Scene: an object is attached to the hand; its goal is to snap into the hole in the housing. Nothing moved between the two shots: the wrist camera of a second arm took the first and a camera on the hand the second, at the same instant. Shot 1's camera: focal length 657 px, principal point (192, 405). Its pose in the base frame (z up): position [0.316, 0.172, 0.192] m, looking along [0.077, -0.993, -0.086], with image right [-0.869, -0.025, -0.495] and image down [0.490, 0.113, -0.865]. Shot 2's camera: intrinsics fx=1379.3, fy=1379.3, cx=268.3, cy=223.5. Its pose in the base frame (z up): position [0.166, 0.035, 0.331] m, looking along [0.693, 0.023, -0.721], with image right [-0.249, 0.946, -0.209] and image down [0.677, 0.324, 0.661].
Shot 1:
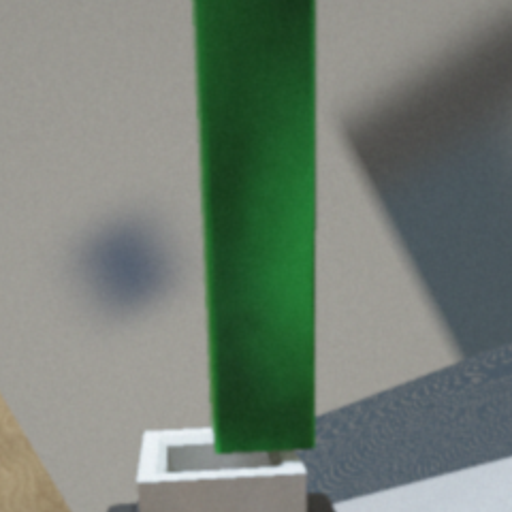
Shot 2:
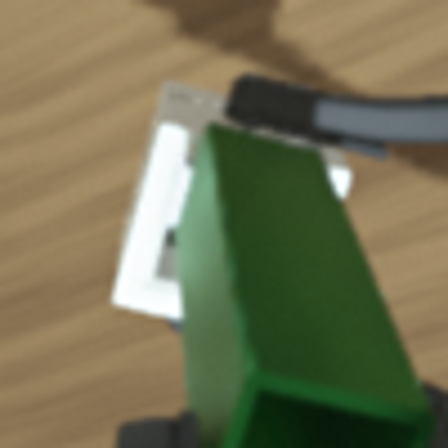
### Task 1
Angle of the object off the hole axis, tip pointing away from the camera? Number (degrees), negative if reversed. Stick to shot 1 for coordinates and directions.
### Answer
1

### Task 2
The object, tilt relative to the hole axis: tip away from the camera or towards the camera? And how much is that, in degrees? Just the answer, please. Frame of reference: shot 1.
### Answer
1 deg away
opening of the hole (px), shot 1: (216, 450)
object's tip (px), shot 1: (260, 435)
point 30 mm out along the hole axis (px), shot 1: (210, 307)
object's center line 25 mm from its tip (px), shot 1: (257, 316)
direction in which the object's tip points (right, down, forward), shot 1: [0.05, 0.96, 0.28]
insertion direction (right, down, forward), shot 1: [0.05, 0.97, 0.25]
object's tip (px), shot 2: (249, 193)
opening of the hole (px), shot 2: (231, 238)
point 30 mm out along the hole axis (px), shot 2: (238, 307)
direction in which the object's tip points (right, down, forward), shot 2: [-0.08, -0.33, 0.94]
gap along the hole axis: 3 mm
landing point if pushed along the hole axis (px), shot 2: (248, 187)
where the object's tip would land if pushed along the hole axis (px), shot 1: (260, 448)
